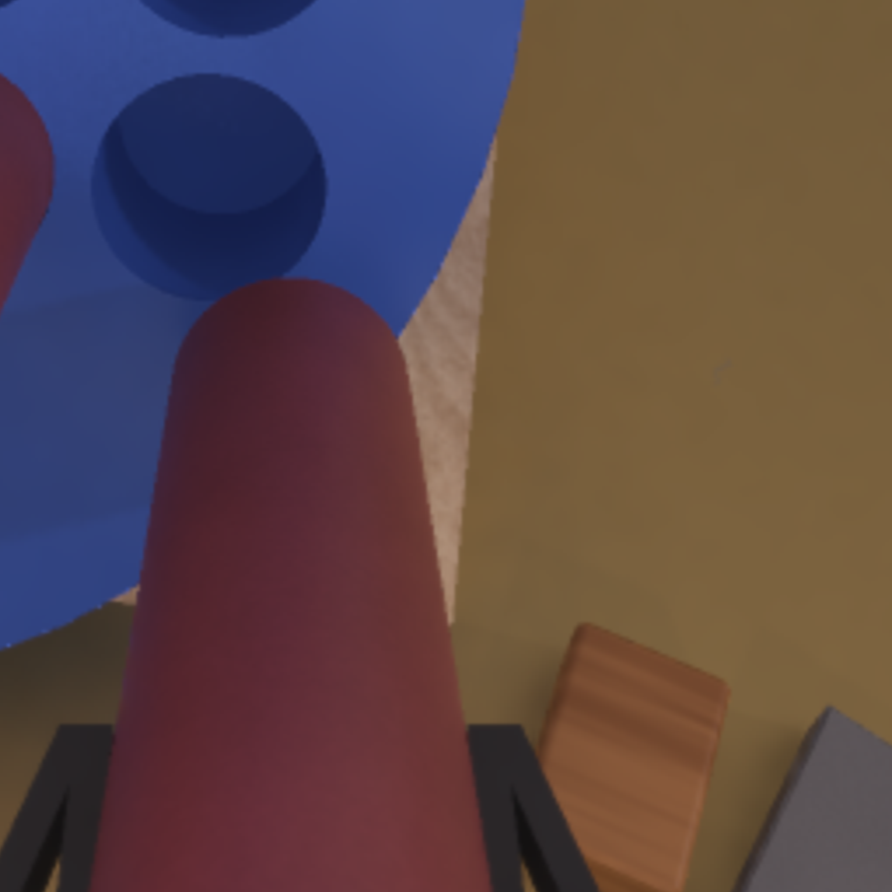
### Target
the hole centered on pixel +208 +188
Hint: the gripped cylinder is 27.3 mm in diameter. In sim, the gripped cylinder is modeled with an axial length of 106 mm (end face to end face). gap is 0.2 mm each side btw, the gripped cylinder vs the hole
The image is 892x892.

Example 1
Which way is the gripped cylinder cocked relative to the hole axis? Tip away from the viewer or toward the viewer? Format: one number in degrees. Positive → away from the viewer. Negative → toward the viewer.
0
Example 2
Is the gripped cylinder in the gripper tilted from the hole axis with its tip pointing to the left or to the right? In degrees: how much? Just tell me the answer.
0 degrees
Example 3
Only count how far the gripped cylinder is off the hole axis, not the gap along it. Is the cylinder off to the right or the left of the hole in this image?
The right
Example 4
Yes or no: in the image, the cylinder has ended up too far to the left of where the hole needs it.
No
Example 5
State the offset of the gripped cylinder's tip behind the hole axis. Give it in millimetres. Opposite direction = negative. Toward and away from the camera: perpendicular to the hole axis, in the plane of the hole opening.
20
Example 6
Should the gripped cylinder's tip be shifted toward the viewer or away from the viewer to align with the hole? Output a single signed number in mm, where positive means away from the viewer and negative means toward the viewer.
-20
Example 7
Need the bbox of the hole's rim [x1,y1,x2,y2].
[91, 73, 326, 300]
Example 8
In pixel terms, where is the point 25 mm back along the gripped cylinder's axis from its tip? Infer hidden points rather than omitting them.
[290, 486]
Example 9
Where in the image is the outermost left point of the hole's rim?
[91, 178]
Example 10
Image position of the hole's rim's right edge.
[326, 198]
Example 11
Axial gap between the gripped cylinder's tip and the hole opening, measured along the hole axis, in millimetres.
7 mm
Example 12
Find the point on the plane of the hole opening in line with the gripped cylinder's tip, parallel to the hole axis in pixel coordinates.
[290, 360]
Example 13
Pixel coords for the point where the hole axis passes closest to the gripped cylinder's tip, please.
[205, 207]
